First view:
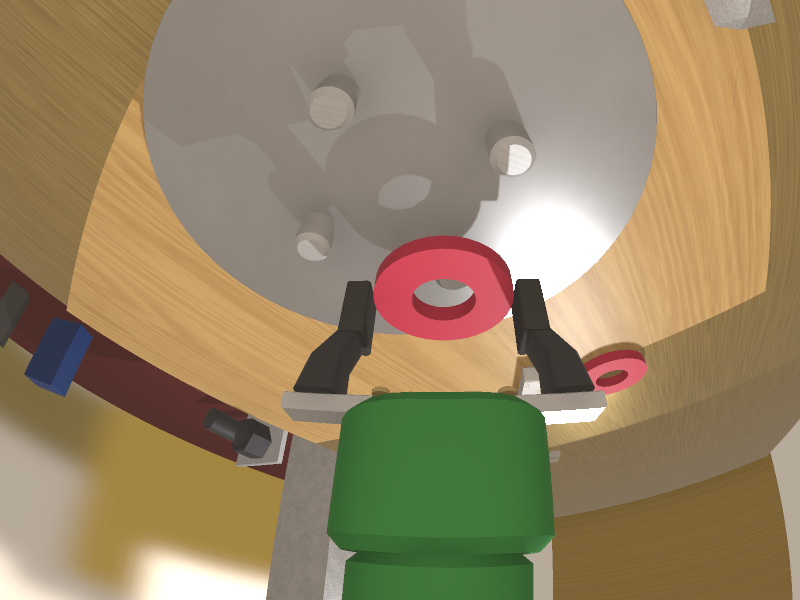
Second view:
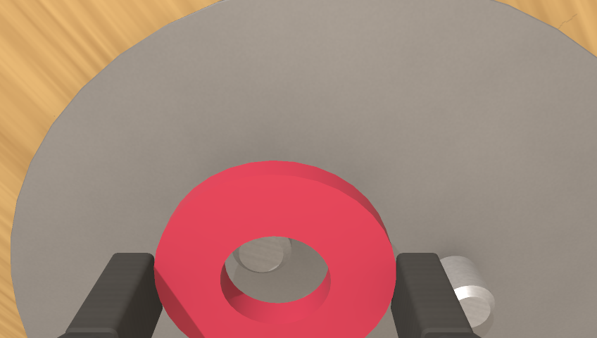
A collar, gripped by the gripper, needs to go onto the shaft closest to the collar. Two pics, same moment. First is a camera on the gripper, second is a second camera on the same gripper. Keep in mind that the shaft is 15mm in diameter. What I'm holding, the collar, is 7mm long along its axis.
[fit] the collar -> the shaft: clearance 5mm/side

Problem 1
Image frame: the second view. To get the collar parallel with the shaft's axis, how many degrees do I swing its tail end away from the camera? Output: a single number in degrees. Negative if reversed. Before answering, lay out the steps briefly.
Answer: Leading end at (276, 263)
10 mm back along its center line: (275, 291)
If it were straight, that would be at (274, 291)
The difference has a component of 0.1 px towards the camera
At about 3.56 px/mm, that's 0.1 / 3.56 = 0.0 mm
Its tail end leans asin(0.0 / 10) = 0° that way
So: 0
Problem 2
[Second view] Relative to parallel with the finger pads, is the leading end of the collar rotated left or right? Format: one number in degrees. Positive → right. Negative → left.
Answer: 0
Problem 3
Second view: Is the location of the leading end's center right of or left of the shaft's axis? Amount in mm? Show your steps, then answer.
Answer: Leading end at (276, 263), shaft at (261, 254)
Gap along the axis ≈ 3.4 mm
Pushed straight on, it lands at (277, 254)
Its miss has a component of 16.3 px right
Scale that way ≈ 4.05 px/mm
Offset = 16.3 / 4.05 = 4.0 mm
So: 4.0 mm right
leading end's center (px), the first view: (443, 287)
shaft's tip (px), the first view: (453, 281)
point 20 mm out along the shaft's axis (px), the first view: (454, 320)
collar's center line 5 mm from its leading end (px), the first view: (443, 296)
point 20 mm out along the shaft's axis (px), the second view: (253, 313)
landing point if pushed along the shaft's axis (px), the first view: (443, 281)
